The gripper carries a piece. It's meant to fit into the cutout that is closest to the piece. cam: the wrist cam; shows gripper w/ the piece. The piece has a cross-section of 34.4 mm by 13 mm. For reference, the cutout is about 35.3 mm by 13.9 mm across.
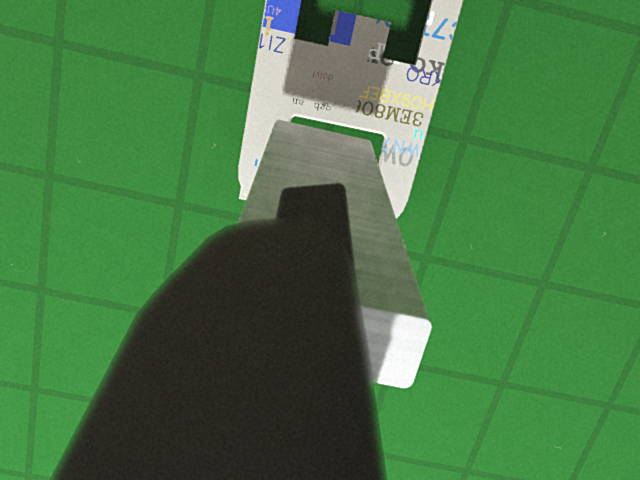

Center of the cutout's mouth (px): (335, 144)
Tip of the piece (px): (319, 148)
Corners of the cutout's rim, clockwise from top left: (291, 115), (385, 135), (376, 171), (284, 152)
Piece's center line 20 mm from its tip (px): (319, 162)
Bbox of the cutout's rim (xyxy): [284, 115, 385, 171]
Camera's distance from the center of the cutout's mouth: 23.0 cm
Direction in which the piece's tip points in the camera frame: [0.00, -0.37, 0.93]
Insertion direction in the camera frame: [0.00, -0.37, 0.93]
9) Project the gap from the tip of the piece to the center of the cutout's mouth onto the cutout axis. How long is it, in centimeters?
Unclear when looking along the axis: about 0 to 2 cm. A look from the side would help.
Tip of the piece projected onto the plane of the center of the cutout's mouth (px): (320, 139)
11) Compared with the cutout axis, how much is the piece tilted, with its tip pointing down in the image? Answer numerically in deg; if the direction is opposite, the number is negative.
0
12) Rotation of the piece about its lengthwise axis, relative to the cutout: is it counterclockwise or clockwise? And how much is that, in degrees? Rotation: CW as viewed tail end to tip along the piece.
1° clockwise
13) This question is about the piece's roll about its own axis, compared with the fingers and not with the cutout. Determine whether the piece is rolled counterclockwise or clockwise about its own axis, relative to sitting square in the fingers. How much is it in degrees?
18° clockwise
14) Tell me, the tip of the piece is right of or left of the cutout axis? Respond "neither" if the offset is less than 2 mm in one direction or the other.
Left
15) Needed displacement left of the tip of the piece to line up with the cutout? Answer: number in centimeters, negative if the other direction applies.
-0.6
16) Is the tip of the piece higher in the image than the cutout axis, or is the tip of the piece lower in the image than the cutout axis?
Higher
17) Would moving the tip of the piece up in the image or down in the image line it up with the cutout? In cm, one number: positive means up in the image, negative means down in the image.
-0.2
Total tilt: 0°
